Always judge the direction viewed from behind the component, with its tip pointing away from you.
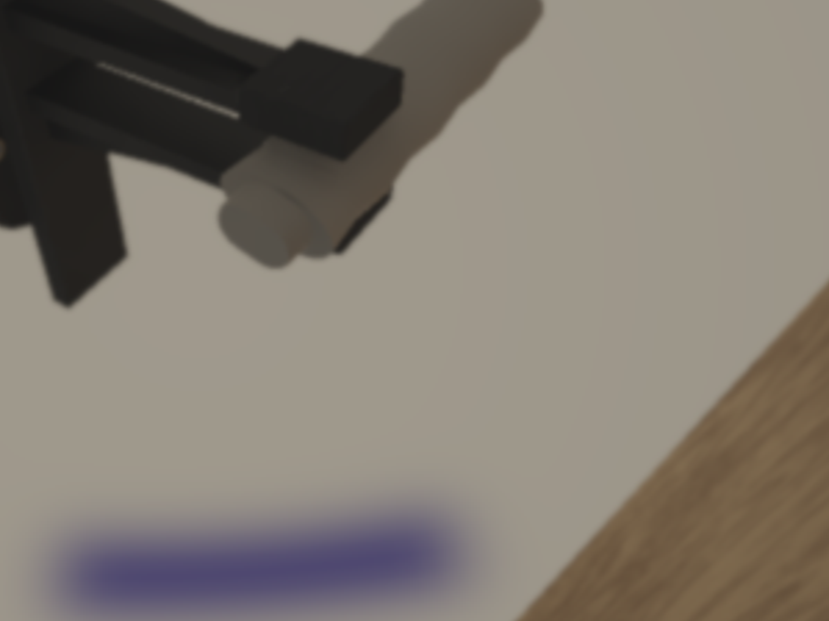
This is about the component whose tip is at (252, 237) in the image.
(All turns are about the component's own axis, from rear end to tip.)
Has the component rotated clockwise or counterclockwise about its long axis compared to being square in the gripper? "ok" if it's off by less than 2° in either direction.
Counterclockwise
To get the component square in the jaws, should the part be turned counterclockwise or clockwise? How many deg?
14.6° clockwise
